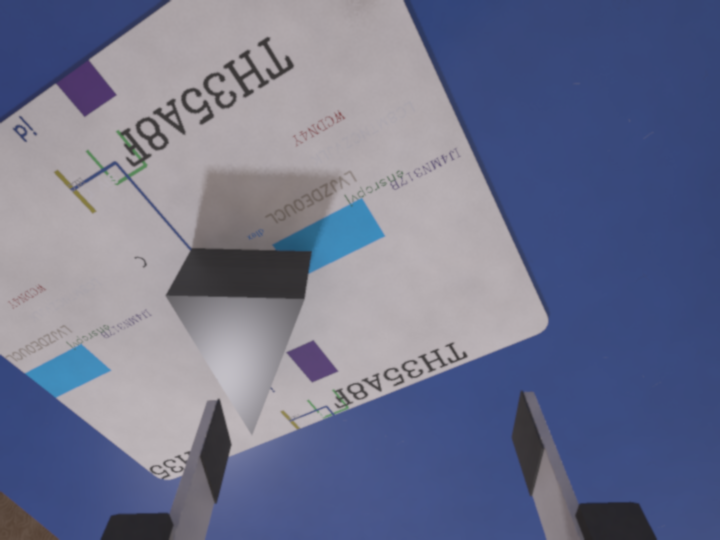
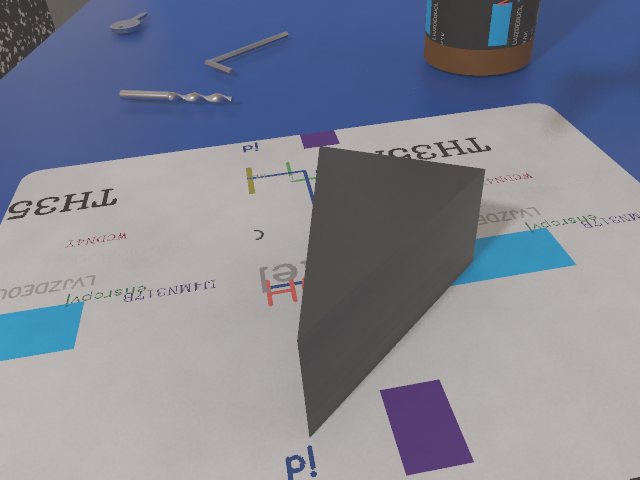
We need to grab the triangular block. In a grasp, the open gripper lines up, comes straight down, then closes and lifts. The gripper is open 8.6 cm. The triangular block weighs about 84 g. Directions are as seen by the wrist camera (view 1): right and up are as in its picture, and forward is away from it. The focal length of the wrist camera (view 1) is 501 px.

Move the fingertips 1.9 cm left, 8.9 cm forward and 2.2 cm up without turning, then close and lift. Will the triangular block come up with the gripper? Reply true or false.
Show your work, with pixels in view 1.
Open fingertips: (235, 318) and (416, 313)
Their height above the table: 1.7 cm
Way in: a finger hits the triangular block at (228, 365).
Answer: false

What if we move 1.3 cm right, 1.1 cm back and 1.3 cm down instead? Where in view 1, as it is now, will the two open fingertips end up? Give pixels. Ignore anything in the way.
(261, 481) and (573, 473)

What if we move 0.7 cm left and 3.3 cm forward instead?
(232, 394) and (468, 388)

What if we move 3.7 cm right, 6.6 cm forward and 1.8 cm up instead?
(352, 334) and (553, 328)

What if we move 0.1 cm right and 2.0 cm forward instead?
(245, 404) and (500, 397)

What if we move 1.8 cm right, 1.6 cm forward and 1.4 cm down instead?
(293, 448) and (554, 442)

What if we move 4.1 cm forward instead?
(255, 389) and (481, 383)

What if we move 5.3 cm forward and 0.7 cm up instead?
(261, 364) and (474, 358)

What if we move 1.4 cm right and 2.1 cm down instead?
(273, 491) and (562, 484)
